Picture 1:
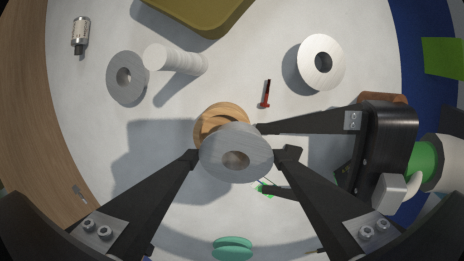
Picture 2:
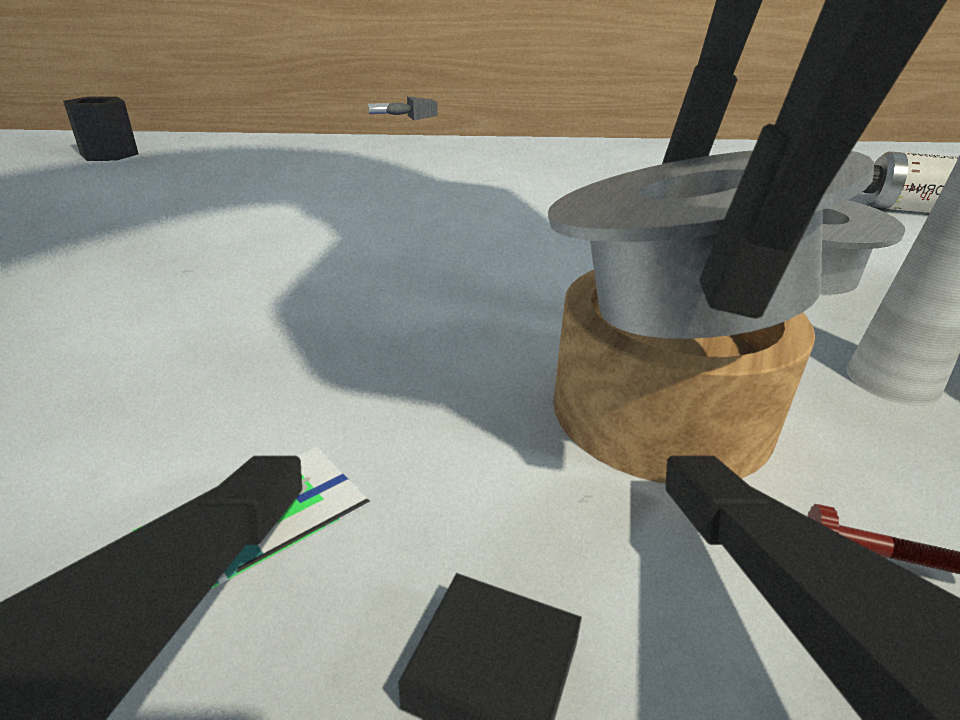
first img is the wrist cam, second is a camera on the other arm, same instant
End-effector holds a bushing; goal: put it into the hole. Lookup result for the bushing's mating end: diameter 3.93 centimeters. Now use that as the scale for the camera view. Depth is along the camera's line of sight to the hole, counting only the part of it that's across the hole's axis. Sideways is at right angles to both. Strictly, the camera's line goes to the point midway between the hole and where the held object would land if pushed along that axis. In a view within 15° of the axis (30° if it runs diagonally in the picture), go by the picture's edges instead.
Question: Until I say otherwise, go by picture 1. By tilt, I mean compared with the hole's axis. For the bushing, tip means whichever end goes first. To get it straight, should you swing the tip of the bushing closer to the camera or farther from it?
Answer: farther
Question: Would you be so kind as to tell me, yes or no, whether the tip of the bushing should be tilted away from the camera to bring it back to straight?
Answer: Yes
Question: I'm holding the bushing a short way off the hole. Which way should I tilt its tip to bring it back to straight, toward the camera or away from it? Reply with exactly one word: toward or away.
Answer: away
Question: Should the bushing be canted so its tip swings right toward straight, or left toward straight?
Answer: Left
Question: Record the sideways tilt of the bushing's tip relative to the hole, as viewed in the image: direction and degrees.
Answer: Right, 4°
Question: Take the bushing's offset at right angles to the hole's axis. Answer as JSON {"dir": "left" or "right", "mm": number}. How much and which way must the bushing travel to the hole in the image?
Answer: {"dir": "left", "mm": 13.1}
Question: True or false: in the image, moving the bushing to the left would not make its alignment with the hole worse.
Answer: True
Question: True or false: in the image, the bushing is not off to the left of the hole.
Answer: True
